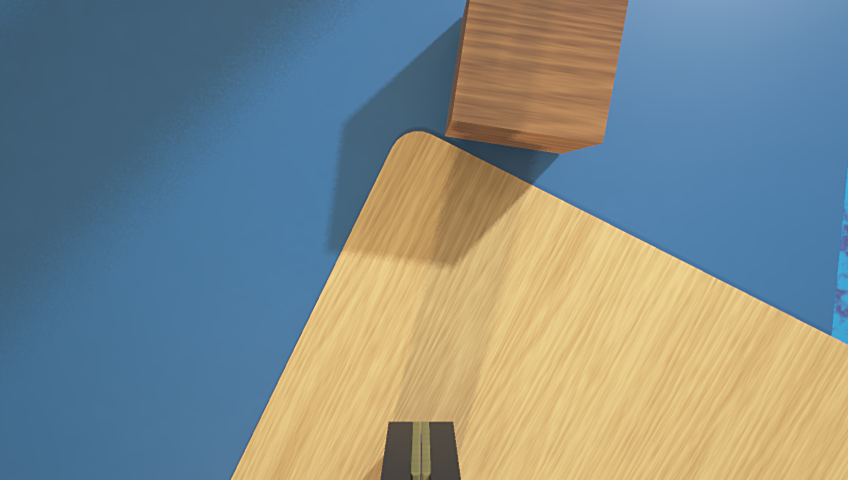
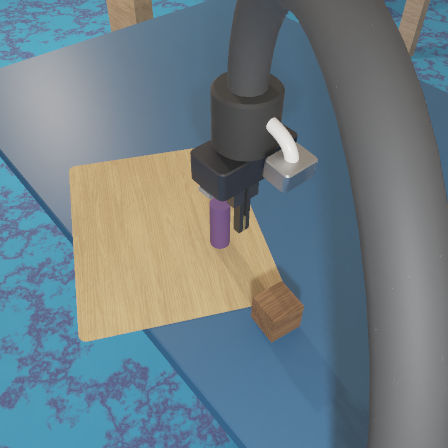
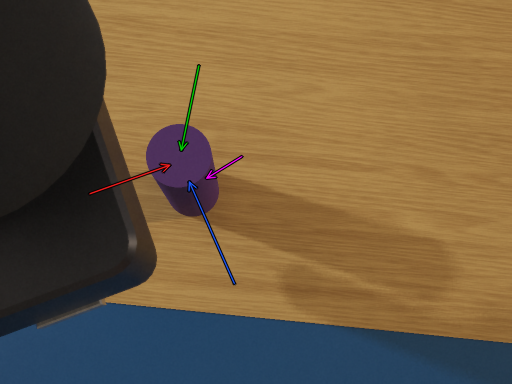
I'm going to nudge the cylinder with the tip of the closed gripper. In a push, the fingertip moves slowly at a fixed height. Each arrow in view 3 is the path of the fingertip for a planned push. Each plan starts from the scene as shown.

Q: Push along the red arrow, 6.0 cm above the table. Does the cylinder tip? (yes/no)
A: yes

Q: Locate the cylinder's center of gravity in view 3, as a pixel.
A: [186, 175]

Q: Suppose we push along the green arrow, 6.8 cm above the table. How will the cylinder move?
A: It starts to tip over.
